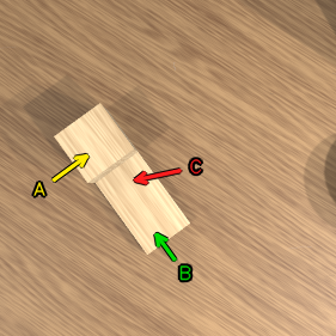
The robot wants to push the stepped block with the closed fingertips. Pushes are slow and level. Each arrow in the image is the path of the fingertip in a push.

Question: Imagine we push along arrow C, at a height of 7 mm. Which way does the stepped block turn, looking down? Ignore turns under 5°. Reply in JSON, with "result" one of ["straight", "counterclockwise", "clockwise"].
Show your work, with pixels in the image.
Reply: The push goes from [179, 170] to [136, 180].
In the image, it goes mostly left.
The center of mass is at [111, 161].
The push's line passes below the center of mass.
Pushing left, below the center of mass, turns it clockwise.
Answer: {"result": "clockwise"}
